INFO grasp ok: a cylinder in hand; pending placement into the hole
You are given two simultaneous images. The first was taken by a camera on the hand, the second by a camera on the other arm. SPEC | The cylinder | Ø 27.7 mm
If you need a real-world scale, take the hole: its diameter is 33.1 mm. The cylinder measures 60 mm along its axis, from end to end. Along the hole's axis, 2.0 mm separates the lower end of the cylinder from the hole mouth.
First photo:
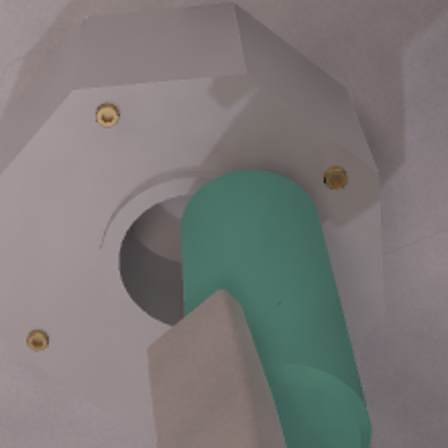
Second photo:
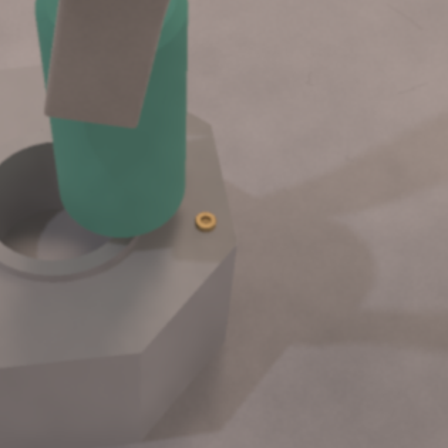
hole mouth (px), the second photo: (56, 198)

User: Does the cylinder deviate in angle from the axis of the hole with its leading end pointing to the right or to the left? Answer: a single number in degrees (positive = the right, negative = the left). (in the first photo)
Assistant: 0
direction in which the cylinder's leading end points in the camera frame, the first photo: [0.09, -0.41, 0.91]
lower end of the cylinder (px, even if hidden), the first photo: (249, 223)
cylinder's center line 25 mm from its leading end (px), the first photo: (260, 300)

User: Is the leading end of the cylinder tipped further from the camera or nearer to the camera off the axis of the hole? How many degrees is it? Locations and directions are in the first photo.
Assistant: 3 degrees nearer

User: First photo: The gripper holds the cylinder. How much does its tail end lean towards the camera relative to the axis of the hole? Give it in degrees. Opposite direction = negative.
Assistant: -3
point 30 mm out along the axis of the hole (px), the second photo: (48, 109)

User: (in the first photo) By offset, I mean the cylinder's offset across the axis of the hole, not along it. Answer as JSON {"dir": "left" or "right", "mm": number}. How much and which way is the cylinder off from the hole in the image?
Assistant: {"dir": "right", "mm": 11.1}

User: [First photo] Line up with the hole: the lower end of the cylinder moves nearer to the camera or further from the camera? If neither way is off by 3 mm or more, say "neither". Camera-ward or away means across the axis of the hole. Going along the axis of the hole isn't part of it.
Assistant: further

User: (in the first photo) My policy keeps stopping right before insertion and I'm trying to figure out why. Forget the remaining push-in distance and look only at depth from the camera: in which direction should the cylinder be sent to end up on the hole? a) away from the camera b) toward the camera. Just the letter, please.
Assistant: a
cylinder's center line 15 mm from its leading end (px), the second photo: (120, 148)
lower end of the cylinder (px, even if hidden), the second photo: (122, 189)
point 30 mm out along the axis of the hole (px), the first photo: (203, 353)
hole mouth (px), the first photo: (198, 263)
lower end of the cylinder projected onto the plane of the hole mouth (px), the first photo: (248, 218)
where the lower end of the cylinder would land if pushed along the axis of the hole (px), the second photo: (122, 195)

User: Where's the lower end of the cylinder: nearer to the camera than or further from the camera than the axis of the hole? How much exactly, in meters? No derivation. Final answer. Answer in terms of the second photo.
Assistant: 0.0001 m further

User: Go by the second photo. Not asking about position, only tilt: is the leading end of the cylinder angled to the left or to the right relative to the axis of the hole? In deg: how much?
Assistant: 2 degrees right

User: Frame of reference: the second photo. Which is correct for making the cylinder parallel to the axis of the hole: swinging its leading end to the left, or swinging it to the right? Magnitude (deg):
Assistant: 2 degrees left
